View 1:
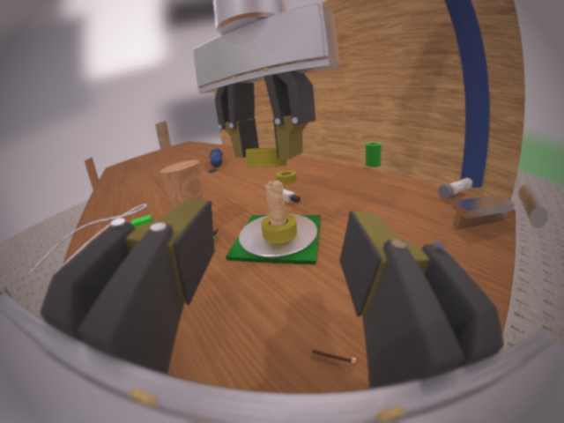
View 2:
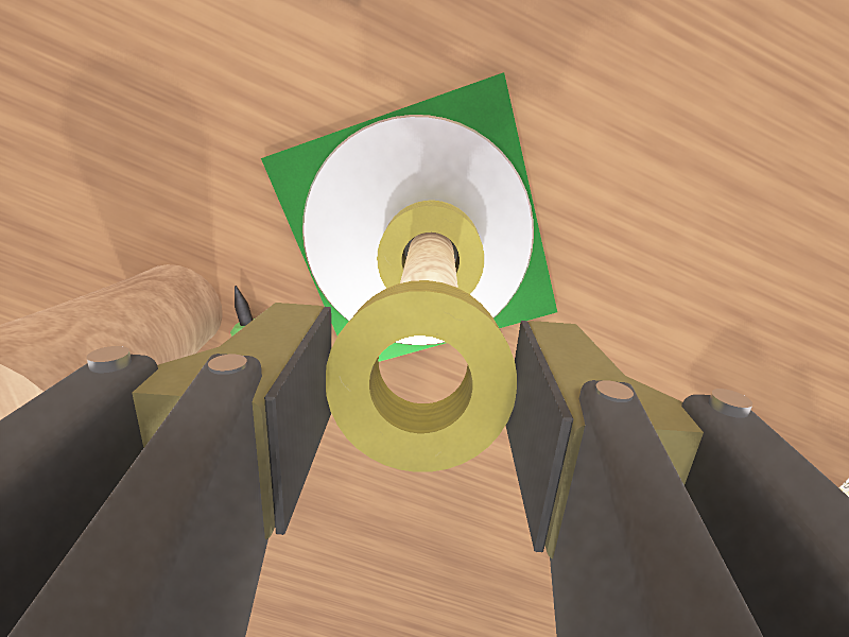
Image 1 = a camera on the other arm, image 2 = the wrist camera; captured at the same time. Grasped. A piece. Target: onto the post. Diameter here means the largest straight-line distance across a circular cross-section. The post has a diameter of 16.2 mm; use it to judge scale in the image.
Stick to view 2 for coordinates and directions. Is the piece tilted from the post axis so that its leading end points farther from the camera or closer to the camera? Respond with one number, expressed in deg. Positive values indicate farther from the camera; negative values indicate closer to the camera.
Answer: 10

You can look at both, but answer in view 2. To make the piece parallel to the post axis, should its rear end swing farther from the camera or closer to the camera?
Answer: Farther

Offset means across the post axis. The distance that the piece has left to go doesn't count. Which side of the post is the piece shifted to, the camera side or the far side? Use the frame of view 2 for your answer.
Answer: The far side, 6.5 mm.

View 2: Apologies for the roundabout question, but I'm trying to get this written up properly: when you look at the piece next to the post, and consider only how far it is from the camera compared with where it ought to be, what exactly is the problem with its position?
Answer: It's too far from the camera
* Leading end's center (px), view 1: (266, 164)
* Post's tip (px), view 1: (273, 182)
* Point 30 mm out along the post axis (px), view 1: (269, 151)
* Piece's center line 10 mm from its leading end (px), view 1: (266, 153)
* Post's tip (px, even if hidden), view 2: (427, 304)
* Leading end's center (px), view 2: (422, 362)
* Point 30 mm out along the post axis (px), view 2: (424, 358)
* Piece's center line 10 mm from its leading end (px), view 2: (421, 377)
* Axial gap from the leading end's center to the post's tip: 19.3 mm
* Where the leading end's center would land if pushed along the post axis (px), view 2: (425, 327)
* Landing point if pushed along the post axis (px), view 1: (269, 185)

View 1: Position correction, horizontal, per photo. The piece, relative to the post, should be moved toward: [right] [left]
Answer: Right

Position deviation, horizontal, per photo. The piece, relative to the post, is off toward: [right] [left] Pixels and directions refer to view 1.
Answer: Left

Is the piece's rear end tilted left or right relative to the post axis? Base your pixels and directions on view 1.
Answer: Right

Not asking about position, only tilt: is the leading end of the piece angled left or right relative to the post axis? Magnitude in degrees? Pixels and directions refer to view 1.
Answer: Left, 6 degrees
